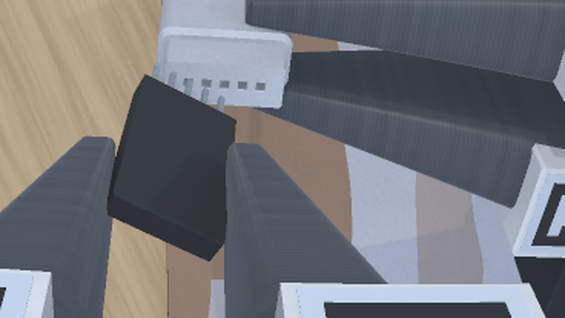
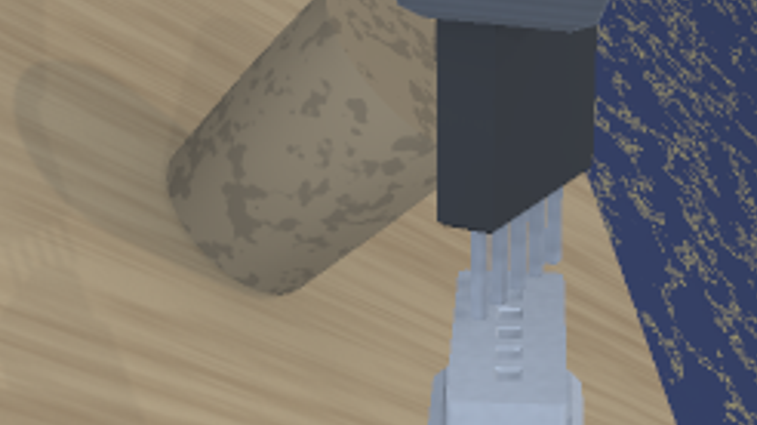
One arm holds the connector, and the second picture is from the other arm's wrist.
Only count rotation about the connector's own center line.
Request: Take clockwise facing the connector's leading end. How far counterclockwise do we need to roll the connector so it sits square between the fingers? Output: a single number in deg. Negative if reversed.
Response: -25

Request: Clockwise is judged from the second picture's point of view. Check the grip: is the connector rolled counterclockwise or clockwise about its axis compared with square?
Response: Clockwise
